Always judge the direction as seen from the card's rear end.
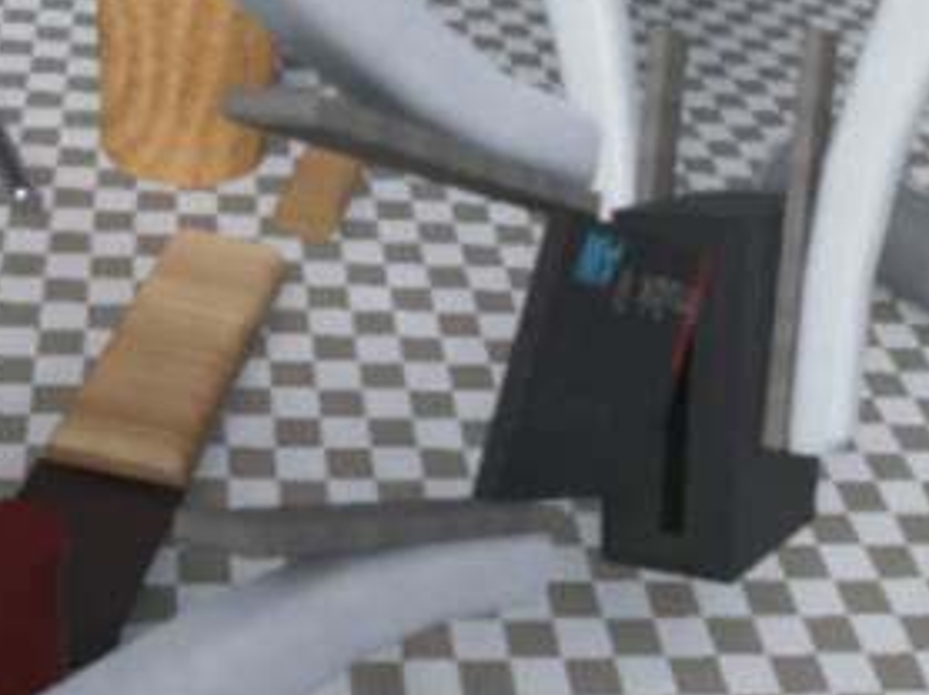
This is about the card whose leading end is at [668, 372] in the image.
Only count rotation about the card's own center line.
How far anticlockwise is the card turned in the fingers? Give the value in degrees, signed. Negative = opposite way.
-9
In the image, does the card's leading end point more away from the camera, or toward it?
Away
